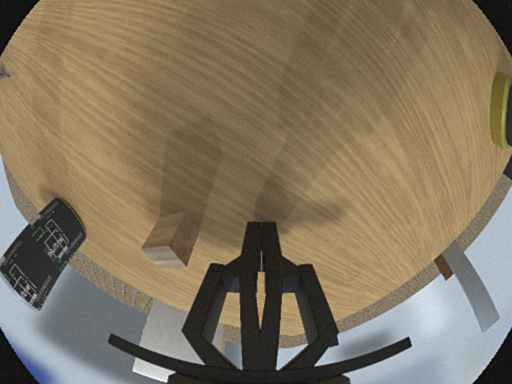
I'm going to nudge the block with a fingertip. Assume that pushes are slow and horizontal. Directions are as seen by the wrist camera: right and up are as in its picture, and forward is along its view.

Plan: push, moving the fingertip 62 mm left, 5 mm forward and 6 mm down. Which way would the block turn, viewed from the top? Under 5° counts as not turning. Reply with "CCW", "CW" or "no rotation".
CW

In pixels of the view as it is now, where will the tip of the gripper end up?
(177, 234)

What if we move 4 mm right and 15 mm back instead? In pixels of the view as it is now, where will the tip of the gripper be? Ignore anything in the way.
(268, 236)

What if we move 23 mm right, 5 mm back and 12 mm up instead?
(296, 214)

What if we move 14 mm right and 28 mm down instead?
(280, 269)
